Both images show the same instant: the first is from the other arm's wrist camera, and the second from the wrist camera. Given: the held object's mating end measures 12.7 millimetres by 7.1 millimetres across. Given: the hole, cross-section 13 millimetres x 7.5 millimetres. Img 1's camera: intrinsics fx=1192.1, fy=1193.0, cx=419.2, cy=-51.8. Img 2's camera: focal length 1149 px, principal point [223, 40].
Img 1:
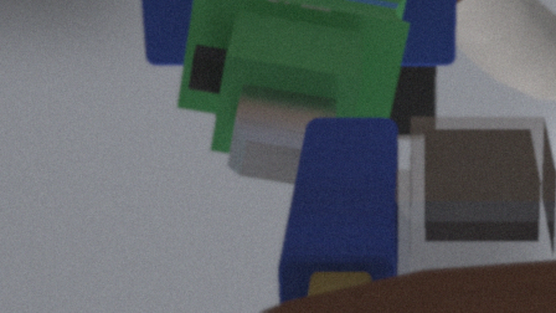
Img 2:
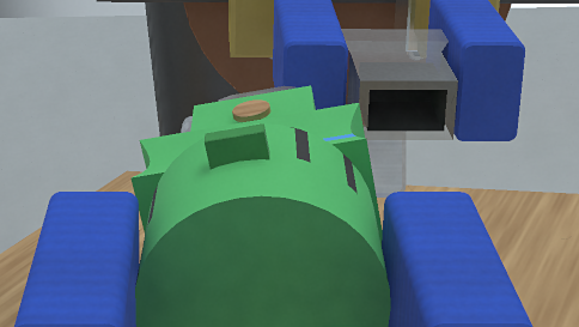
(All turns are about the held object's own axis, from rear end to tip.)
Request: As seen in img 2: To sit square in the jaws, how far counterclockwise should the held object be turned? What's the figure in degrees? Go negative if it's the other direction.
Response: -12
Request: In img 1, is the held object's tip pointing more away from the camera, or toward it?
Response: Toward
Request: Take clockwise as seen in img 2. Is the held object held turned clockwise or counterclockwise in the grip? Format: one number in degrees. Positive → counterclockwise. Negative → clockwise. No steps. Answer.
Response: +12
